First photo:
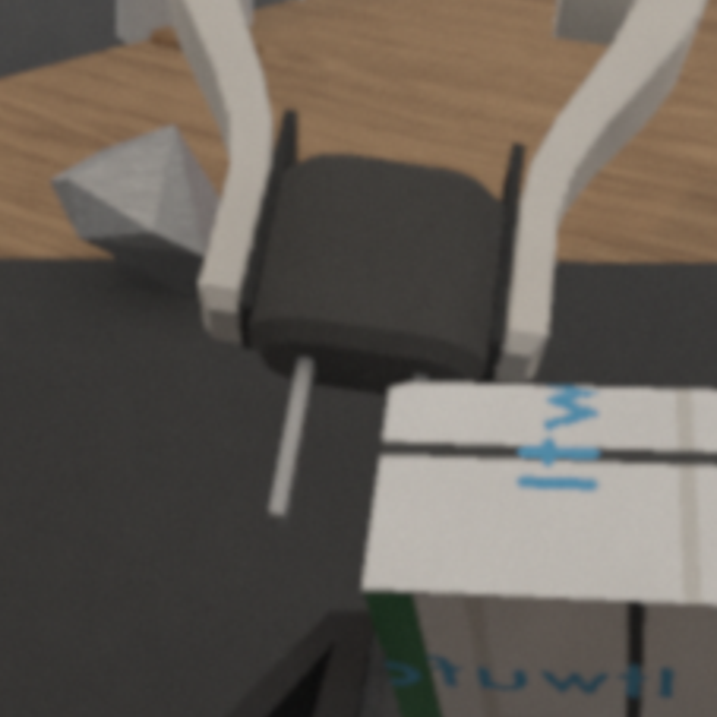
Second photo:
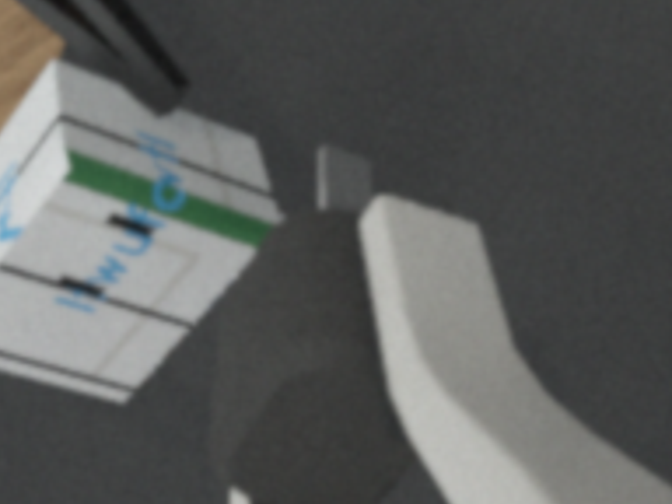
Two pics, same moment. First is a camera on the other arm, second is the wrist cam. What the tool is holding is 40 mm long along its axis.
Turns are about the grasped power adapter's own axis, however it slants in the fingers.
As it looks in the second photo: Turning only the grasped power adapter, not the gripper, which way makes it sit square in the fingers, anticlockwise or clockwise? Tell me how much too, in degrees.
0 deg
